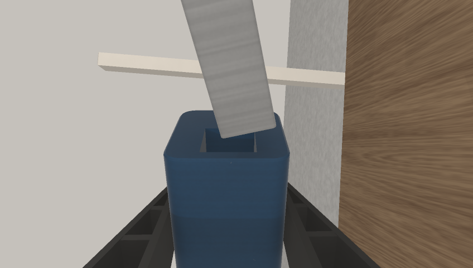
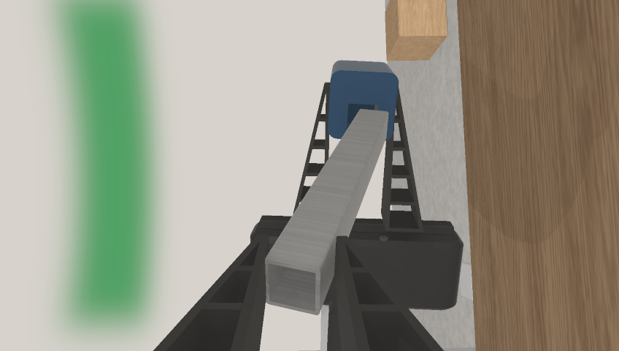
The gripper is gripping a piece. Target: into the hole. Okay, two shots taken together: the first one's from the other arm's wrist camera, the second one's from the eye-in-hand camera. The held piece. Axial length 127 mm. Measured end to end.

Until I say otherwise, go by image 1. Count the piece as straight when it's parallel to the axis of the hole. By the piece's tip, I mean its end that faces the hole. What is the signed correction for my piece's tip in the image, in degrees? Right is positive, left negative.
-13°
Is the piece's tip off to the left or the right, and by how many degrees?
The right, 13°
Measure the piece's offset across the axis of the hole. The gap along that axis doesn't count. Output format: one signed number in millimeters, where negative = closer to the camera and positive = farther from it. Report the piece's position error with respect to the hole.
-0.8
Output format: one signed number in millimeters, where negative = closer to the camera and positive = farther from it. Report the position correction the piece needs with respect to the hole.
0.8
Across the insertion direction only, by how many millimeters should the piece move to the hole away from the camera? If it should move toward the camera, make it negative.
+0.8 mm
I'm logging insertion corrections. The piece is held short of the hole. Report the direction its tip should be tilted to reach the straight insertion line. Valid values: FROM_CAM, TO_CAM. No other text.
TO_CAM
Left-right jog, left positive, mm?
5.3 mm
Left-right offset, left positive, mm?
-5.3 mm
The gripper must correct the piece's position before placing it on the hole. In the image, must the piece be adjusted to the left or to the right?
To the left
